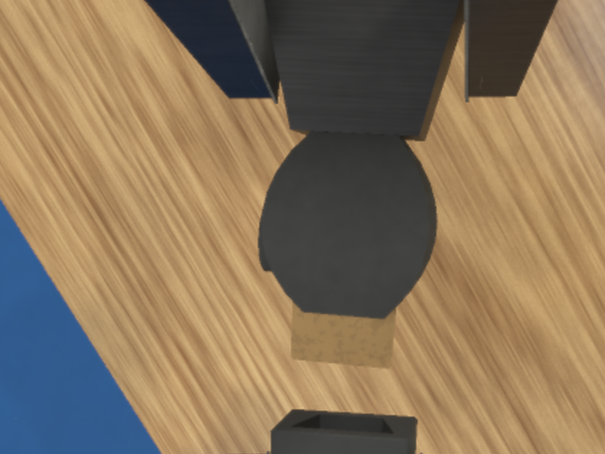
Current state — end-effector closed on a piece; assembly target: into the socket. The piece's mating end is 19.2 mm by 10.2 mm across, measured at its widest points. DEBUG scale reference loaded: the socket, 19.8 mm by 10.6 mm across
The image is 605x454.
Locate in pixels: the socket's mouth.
[346, 422]
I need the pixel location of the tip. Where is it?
[345, 359]
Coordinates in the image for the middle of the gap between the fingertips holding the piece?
[373, 61]
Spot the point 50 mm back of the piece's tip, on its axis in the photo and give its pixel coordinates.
[363, 64]
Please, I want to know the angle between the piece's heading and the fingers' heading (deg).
67°
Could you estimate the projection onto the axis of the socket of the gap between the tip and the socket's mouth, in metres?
0.0109 m
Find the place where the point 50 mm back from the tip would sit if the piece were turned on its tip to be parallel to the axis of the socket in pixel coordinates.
[351, 64]
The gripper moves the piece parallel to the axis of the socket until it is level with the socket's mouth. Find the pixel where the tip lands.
[343, 414]
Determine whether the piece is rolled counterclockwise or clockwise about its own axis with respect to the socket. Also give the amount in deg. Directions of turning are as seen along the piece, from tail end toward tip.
0°
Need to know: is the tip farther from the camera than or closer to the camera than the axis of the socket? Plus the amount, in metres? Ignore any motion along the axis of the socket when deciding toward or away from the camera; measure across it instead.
farther, 0.0065 m
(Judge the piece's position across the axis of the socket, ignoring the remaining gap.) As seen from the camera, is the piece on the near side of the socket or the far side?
far
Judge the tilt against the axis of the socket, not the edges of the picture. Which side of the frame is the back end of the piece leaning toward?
Right
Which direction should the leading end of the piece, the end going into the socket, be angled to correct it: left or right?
right
